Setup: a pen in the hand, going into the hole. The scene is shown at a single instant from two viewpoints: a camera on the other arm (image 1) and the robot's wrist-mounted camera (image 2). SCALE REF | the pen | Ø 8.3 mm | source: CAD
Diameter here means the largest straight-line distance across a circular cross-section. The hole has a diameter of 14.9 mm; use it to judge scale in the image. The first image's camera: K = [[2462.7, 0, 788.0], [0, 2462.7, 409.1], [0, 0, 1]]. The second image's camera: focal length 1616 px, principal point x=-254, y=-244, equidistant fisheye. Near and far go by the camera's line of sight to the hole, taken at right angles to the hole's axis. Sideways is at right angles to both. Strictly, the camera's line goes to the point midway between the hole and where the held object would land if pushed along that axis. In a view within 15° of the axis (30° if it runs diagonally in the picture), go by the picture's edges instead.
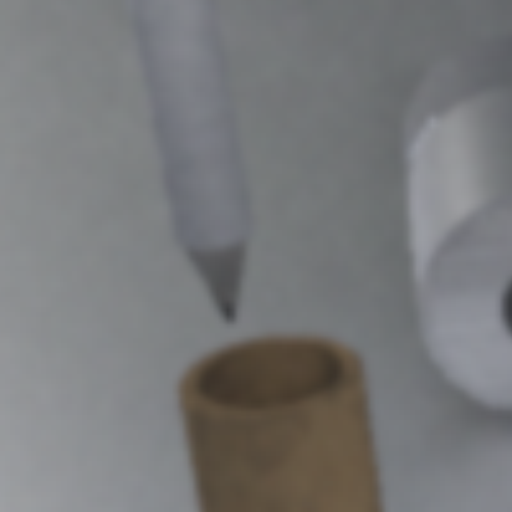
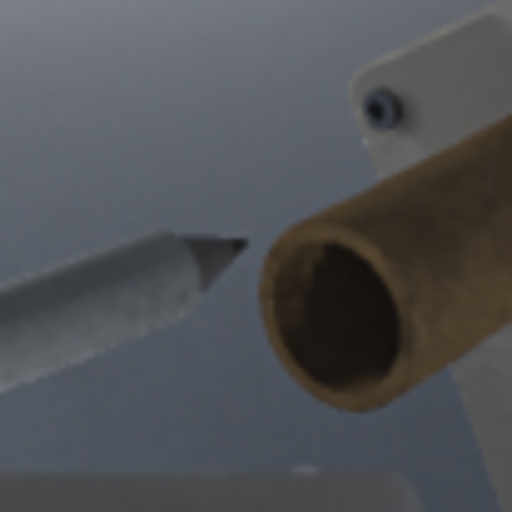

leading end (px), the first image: x=230, y=321
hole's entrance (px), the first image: x=270, y=374
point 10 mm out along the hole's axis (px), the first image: x=256, y=285
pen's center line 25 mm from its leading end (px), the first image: x=189, y=95
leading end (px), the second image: x=244, y=242
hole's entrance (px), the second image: x=334, y=318
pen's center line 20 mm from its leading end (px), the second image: x=81, y=307
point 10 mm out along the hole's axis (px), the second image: x=262, y=357
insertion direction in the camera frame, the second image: [0.84, -0.11, 0.52]
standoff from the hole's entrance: 1.5 mm
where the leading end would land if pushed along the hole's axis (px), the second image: x=255, y=237
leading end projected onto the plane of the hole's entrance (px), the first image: x=232, y=334
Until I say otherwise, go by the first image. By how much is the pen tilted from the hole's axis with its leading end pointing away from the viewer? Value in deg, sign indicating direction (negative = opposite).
-2
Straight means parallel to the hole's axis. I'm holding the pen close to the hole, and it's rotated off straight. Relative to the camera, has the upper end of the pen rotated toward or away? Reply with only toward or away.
away
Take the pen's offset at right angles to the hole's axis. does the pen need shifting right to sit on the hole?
yes
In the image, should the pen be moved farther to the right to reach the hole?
Yes
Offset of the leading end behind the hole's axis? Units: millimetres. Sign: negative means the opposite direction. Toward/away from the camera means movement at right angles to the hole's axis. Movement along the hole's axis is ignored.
10.6
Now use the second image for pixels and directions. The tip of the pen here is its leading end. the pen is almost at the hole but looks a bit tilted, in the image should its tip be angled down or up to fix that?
its tip should be angled up.
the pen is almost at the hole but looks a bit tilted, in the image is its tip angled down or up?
its tip is angled down.
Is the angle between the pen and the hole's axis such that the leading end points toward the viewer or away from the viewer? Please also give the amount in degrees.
toward, 1 degree
